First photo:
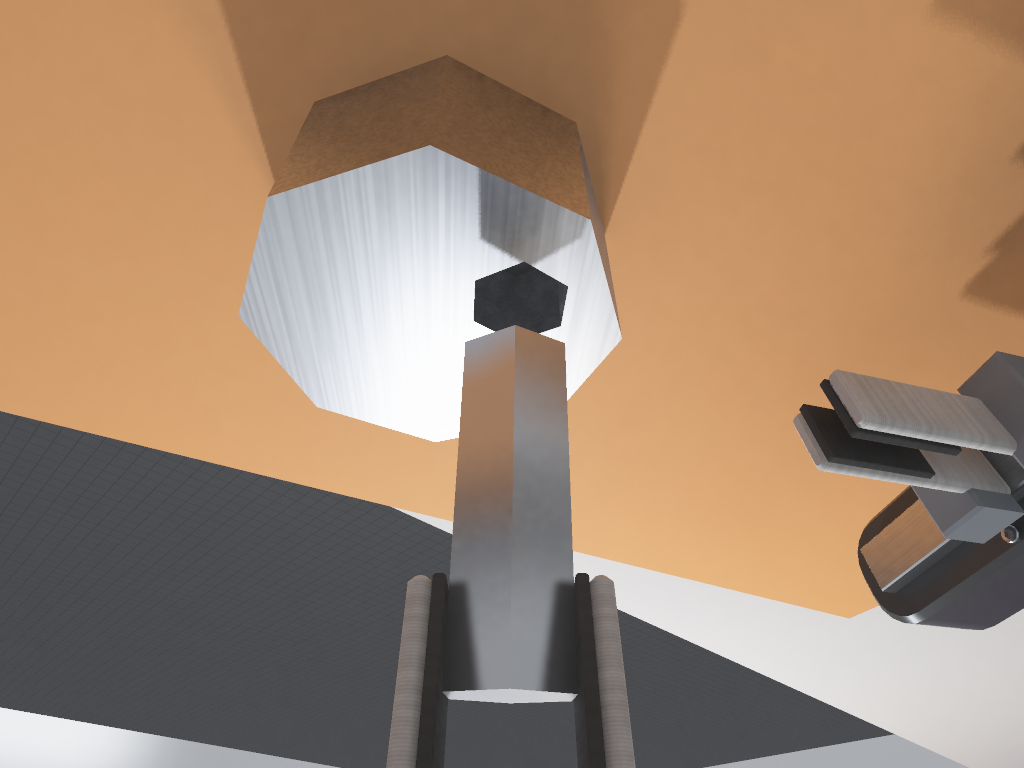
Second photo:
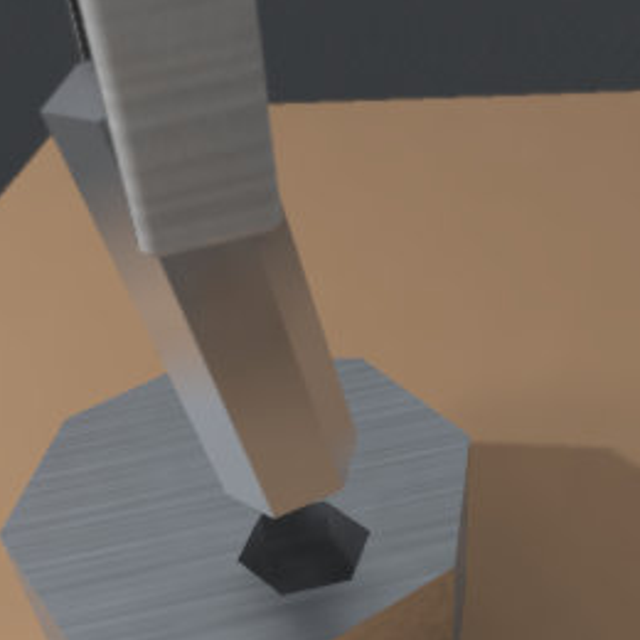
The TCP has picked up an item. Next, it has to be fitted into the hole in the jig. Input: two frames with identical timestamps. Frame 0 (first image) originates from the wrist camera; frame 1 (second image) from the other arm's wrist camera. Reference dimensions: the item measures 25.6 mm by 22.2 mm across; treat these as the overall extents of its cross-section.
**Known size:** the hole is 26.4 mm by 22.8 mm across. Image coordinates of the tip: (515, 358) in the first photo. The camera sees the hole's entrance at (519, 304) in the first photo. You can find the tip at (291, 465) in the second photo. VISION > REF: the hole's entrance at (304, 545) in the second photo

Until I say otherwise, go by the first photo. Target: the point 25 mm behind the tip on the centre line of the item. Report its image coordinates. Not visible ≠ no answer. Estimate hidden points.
(513, 457)

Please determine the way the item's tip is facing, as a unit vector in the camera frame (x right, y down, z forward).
[0.02, -0.85, 0.53]

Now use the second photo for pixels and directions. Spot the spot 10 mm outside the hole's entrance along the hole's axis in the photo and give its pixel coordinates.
(298, 507)

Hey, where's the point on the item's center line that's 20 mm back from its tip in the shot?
(256, 378)

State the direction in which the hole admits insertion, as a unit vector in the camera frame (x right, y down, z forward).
[0.10, 0.69, 0.72]

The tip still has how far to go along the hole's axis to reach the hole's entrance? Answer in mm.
19.3 mm

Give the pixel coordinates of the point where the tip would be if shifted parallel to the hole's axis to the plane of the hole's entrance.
(303, 541)

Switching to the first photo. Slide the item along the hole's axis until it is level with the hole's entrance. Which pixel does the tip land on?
(514, 303)

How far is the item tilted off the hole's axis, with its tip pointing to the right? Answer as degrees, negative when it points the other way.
0.8

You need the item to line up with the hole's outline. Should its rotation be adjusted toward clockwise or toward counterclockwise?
It should be adjusted toward clockwise.

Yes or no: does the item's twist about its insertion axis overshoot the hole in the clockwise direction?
No

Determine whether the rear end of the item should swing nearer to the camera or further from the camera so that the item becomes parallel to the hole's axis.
nearer

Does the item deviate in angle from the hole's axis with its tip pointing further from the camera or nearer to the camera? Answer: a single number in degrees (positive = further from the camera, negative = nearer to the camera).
-10.5

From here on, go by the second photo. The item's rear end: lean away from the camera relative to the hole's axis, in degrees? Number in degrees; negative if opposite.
-1.1
